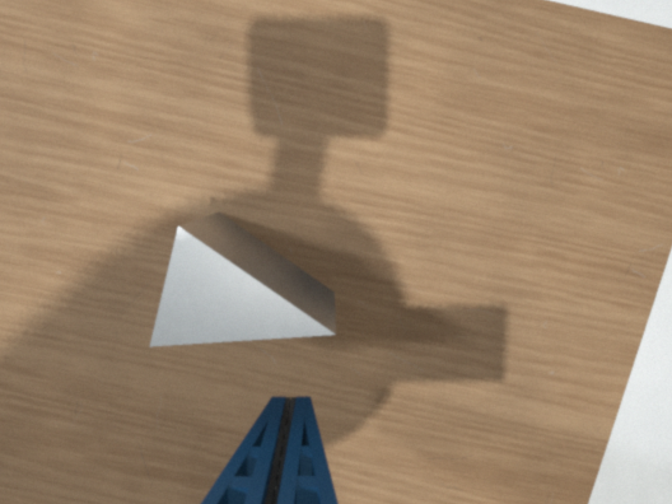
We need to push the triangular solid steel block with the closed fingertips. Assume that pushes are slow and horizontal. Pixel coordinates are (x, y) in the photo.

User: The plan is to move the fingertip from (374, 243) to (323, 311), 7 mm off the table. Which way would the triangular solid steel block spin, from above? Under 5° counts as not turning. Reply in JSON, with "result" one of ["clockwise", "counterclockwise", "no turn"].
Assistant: {"result": "clockwise"}
